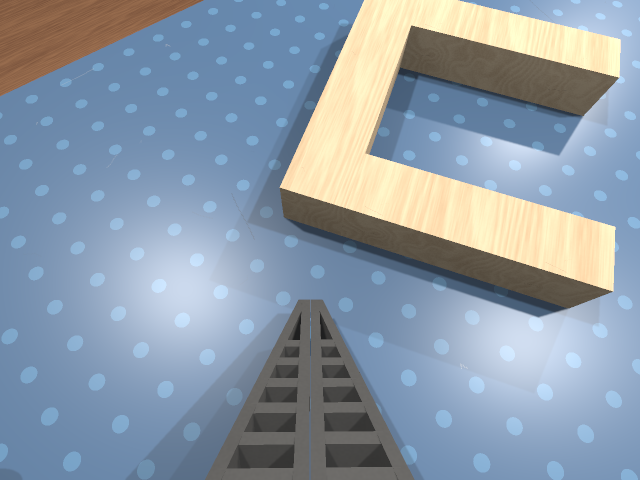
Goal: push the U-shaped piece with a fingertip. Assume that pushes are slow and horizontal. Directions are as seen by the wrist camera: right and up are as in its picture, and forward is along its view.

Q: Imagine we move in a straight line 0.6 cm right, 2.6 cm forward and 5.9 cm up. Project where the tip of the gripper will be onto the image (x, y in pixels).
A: (325, 156)

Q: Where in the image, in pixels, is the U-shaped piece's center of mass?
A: (434, 117)

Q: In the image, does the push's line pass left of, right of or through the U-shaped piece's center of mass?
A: Left of it

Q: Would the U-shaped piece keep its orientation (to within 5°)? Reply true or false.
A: false
